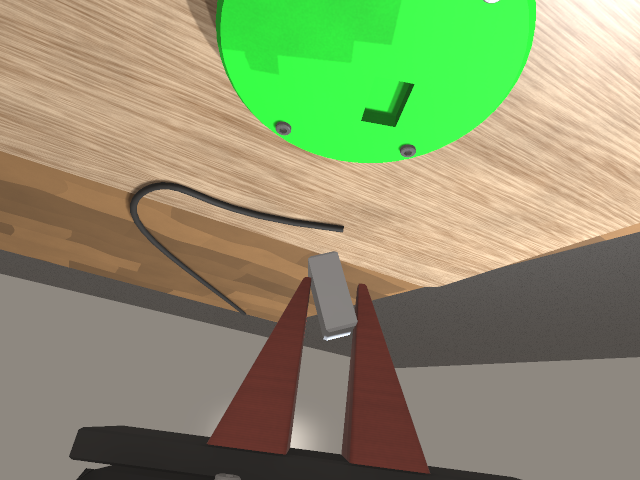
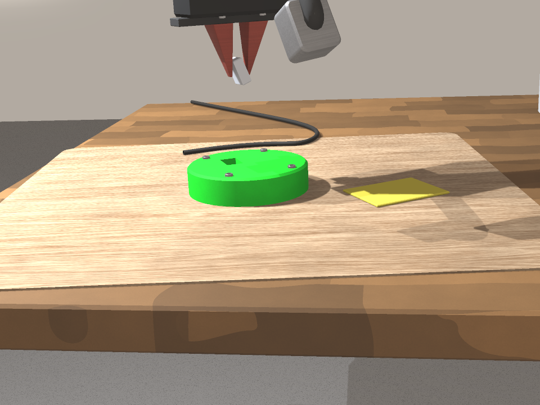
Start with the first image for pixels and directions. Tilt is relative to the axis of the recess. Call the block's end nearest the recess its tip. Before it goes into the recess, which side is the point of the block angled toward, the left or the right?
It's angled toward the left.
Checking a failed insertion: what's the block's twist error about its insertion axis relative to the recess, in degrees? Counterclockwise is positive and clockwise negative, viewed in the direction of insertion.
5°
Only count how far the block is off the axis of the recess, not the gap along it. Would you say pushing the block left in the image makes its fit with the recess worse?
Yes
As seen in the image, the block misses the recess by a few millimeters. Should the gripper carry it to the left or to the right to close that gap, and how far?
To the right, 16 mm
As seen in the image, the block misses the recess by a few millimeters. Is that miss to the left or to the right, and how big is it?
To the left, 16 mm
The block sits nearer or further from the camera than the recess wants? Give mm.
Further, 1 mm.
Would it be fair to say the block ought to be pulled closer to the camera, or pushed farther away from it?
pulled
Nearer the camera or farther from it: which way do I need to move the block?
Nearer the camera.
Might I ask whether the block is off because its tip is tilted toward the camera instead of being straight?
Yes
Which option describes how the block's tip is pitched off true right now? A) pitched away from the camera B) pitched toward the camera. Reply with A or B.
B
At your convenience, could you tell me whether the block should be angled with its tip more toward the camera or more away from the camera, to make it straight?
Away
